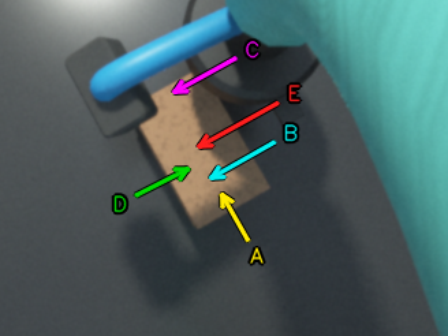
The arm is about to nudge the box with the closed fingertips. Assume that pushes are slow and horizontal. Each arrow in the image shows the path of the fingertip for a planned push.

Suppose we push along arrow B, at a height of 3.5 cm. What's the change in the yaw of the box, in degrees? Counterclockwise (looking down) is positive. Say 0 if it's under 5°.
-27
